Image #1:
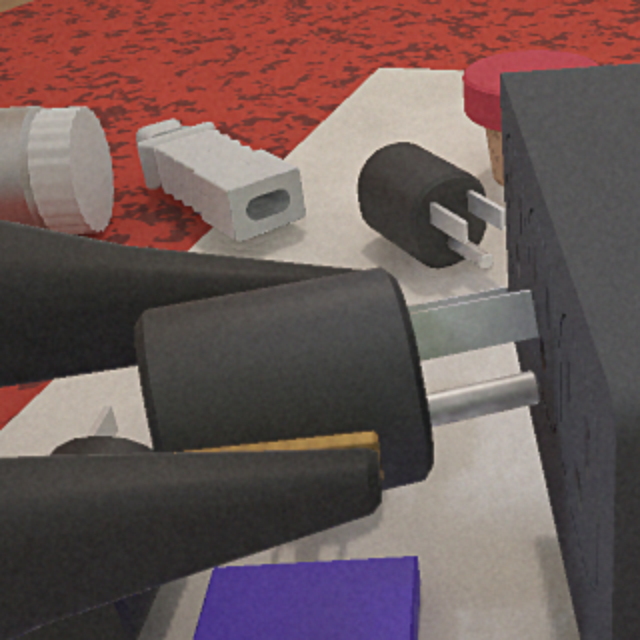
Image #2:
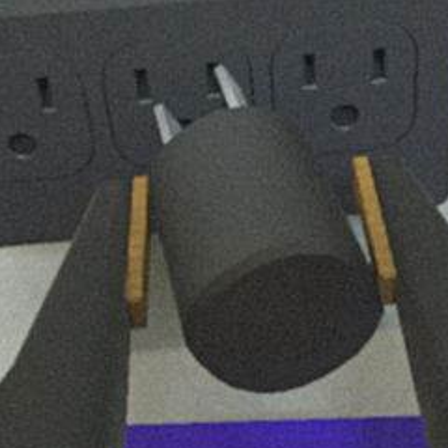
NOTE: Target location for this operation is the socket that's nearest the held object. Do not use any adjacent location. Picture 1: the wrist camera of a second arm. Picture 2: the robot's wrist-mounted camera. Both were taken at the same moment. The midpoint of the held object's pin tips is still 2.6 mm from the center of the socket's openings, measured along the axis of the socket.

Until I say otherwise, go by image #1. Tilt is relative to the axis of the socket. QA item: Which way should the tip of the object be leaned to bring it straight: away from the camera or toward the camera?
The tip should be leaned 9.2° toward the camera.
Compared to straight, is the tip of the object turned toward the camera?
No
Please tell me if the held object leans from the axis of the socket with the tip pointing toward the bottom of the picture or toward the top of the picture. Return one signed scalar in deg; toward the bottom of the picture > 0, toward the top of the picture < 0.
-6.2
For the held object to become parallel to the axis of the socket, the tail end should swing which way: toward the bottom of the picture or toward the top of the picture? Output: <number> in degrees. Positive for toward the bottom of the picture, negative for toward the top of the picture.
-6.2
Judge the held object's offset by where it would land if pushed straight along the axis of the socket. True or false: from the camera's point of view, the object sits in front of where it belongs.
True
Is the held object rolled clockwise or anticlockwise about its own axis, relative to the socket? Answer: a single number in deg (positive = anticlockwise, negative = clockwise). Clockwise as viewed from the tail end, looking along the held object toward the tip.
+26.1
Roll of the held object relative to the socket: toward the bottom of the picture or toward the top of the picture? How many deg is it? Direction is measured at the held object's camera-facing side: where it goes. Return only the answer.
up, 26.1°
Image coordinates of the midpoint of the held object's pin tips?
(529, 346)
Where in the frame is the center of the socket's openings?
(542, 320)
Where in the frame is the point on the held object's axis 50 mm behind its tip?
(159, 423)
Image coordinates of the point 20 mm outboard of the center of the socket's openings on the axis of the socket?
(403, 332)
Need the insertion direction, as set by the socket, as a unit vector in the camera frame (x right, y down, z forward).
[0.99, -0.09, 0.09]
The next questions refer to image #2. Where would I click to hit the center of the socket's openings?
(180, 106)
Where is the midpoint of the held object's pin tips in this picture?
(211, 114)
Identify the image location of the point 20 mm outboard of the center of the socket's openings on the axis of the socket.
(180, 178)
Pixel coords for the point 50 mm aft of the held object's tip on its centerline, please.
(289, 326)
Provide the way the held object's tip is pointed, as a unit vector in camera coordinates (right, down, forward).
[-0.26, -0.53, 0.81]
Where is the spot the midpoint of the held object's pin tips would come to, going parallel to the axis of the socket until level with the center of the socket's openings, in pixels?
(211, 106)
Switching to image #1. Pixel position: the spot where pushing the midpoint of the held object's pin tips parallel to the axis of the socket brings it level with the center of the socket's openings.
(547, 344)
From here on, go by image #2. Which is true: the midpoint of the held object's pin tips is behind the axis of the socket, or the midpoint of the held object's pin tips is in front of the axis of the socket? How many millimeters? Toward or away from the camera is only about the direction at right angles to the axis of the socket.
behind, 0.2 mm
